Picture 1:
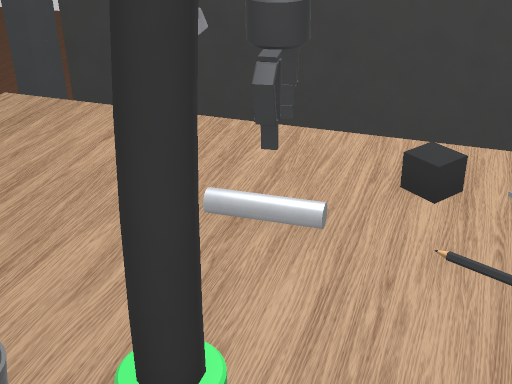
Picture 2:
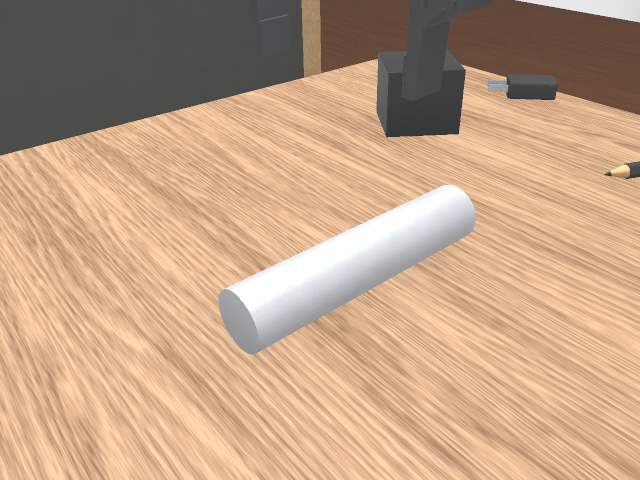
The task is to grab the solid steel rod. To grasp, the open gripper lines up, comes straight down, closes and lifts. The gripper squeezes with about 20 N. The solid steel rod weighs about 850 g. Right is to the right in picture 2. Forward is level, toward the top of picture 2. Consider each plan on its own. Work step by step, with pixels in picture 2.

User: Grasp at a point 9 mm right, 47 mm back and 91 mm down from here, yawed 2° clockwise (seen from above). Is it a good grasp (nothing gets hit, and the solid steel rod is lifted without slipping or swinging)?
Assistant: Open fingertips: (300, 257) and (433, 338)
Their height above the table: 11 mm
Way in: clear.
The fingers overlap it by 20 mm from their tips.
Width at the pads: 30 mm
Once gripped, the pads press on it head-on.
Weight: about 850 g
Center of mass: (359, 259), 15 mm horizontally from the middle of where it's gripped
The pads can hold that.
Answer: Yes.

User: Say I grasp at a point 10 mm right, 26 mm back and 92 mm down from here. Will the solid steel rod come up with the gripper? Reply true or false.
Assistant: Open fingertips: (301, 237) and (430, 306)
Their height above the table: 11 mm
Way in: clear.
The fingers overlap it by 21 mm from their tips.
Width at the pads: 32 mm
Once gripped, the pads press on it head-on.
Weight: about 850 g
Center of mass: (359, 259), 1 mm horizontally from the middle of where it's gripped
The pads can hold that.
Answer: true

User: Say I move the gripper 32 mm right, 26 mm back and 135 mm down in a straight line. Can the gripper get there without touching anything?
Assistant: Path of the gripper's tip: (339, 70) to (401, 333)
Height above the table: 102 mm to -32 mm
After 108 mm, a finger hits the table at (318, 253).
Answer: No

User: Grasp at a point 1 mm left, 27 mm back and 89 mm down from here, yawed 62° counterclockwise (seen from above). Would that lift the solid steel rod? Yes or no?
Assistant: Open fingertips: (254, 281) and (420, 250)
Their height above the table: 14 mm
Way in: a finger hits the solid steel rod at (415, 214).
Answer: No

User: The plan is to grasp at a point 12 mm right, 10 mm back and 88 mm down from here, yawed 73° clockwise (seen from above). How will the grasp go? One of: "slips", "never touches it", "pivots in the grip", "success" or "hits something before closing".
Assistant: Open fingertips: (323, 290) and (394, 209)
Their height above the table: 14 mm
Way in: a finger hits the solid steel rod at (309, 257).
Answer: hits something before closing
